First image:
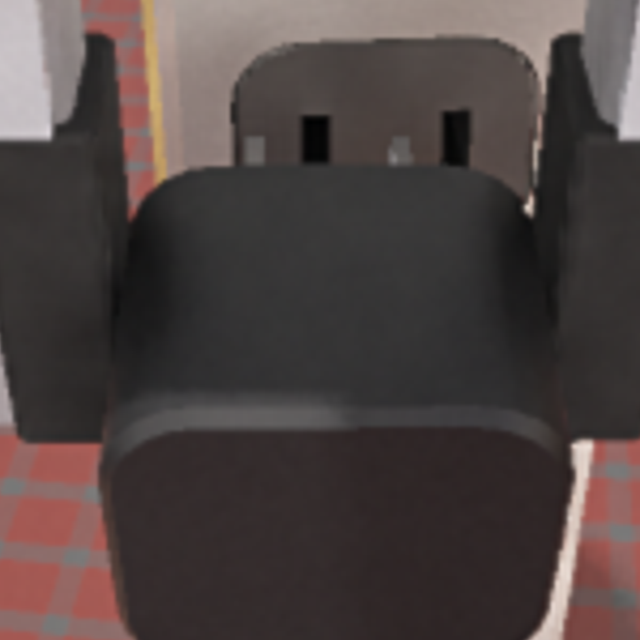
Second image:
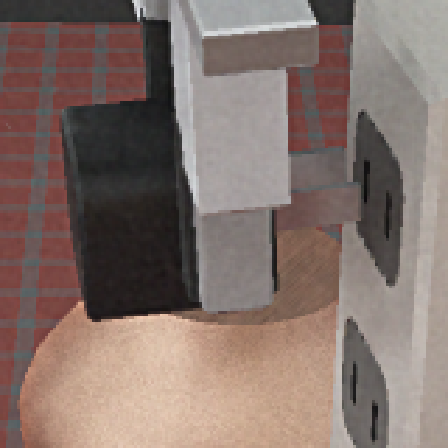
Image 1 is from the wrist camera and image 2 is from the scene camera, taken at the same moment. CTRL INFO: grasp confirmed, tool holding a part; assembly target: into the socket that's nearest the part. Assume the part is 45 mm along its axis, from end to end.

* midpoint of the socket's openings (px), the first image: [386, 148]
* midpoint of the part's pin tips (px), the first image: [327, 162]
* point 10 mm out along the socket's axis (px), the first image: [399, 209]
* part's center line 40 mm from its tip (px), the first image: [334, 506]
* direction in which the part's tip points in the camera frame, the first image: [0.01, -0.68, 0.74]
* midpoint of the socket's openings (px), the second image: [376, 197]
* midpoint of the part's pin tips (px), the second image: [353, 182]
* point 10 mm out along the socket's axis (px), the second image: [315, 203]
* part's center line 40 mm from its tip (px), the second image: [104, 211]
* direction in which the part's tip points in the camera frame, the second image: [0.99, -0.12, 0.10]
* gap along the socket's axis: 2.3 mm
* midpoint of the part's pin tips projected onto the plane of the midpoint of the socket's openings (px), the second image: [367, 181]
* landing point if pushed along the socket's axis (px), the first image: [325, 149]
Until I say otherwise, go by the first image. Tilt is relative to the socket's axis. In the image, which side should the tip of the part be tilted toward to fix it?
Left
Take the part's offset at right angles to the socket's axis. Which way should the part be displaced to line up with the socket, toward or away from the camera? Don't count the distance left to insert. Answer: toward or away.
away
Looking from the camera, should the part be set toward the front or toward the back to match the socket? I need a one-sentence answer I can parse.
It should be set toward the back.
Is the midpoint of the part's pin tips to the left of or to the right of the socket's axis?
left
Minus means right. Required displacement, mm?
-5.4 mm
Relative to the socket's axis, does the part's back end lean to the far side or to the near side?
far side
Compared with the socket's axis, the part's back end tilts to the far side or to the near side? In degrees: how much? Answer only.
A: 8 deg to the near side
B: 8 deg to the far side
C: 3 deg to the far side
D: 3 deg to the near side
C
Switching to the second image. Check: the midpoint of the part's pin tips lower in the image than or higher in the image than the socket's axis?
higher
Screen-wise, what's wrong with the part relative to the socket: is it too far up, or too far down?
It's too far up on the screen.
